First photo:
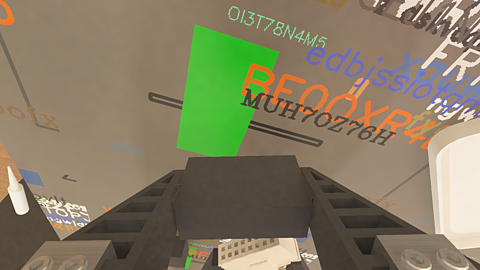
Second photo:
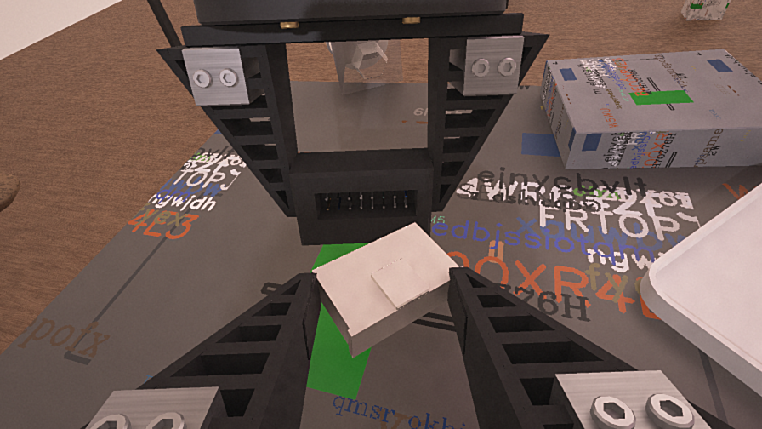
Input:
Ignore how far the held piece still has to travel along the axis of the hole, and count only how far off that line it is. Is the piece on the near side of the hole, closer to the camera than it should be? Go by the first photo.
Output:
No
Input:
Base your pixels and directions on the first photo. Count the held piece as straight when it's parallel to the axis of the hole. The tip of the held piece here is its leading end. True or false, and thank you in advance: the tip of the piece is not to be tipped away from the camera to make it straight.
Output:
False
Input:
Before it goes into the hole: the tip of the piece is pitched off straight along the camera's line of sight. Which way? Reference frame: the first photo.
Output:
Toward the lens
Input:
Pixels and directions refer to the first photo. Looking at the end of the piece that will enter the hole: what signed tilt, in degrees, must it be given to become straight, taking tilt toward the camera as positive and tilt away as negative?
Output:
-13°
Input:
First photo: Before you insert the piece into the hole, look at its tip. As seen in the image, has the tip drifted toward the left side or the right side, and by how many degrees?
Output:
The left side, 32 degrees
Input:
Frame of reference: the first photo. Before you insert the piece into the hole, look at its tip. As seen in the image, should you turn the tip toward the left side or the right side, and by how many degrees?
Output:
The right side, 32 degrees
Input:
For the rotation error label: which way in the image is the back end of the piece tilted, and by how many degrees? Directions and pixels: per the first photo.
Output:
Right, 32°
